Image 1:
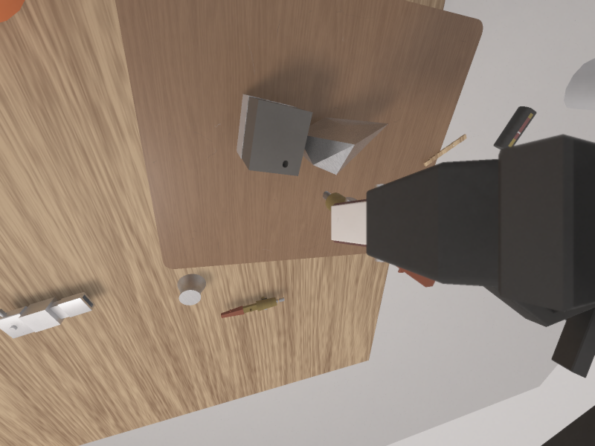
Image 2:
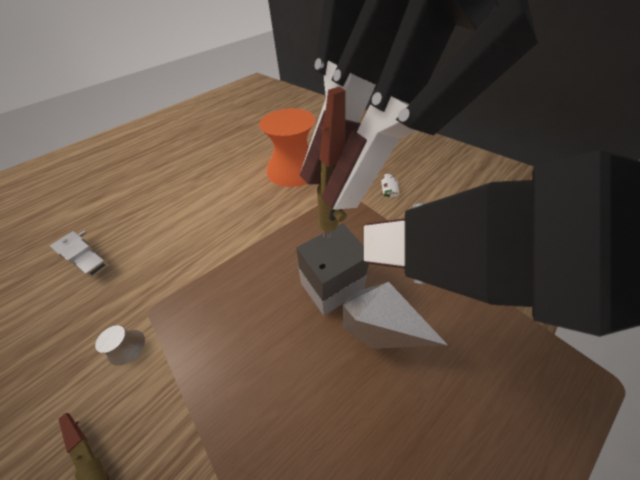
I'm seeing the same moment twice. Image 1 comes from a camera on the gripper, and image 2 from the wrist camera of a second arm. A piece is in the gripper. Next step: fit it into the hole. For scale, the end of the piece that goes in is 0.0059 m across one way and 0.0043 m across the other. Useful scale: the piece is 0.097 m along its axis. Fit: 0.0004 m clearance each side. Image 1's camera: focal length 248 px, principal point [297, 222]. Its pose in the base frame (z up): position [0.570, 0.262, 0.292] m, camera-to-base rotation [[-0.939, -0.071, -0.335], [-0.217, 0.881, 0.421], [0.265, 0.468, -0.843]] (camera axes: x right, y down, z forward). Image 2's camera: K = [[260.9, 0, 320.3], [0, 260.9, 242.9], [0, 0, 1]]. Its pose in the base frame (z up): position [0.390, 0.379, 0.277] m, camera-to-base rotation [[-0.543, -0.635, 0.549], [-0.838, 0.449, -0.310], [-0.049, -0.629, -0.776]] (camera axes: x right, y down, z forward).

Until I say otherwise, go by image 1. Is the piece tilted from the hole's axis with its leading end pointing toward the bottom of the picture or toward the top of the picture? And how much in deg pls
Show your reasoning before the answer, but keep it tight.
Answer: Leading end at [325, 194]
50 mm back along its center line: [364, 226]
If it were straight, that would be at [364, 228]
The difference has a component of 1.9 px toward the top of the picture
At about 1.55 px/mm, that's 1.9 / 1.55 = 1.2 mm
Its rear end leans asin(1.2 / 50) = 1° that way, so its leading end points toward the bottom of the picture
Final answer: 1° down

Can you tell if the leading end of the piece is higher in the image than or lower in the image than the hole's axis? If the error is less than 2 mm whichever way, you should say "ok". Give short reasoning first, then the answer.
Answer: Leading end at [325, 194], hole at [285, 164]
Gap along the axis ≈ 62.8 mm
Pushed straight in, it lands at [296, 169]
Its miss has a component of 6.1 px toward the bottom of the picture
Scale that way ≈ 1.07 px/mm
Offset = 6.1 / 1.07 = 5.7 mm
Final answer: lower

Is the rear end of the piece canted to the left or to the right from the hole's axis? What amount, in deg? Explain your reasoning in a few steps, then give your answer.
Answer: Leading end at [325, 194]
50 mm back along its center line: [364, 226]
If it were straight, that would be at [364, 228]
The difference has a component of 0.5 px to the right
At about 1.57 px/mm, that's 0.5 / 1.57 = 0.3 mm
Its rear end leans asin(0.3 / 50) = 0° that way
Final answer: 0°

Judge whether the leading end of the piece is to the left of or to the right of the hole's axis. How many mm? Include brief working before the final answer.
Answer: Leading end at [325, 194], hole at [285, 164]
Gap along the axis ≈ 62.8 mm
Pushed straight in, it lands at [296, 169]
Its miss has a component of 11.0 px to the right
Scale that way ≈ 1.04 px/mm
Offset = 11.0 / 1.04 = 10.6 mm
Final answer: 10.6 mm right
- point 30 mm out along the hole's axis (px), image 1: [296, 174]
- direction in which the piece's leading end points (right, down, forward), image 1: [-0.35, -0.45, 0.82]
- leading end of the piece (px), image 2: [327, 235]
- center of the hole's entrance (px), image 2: [322, 266]
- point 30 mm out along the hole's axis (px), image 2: [322, 248]
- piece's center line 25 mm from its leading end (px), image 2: [329, 211]
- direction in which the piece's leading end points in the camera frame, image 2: [-0.02, 0.59, 0.81]
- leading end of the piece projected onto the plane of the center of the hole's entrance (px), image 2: [326, 277]

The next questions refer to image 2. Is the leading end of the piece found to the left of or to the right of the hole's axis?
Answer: right
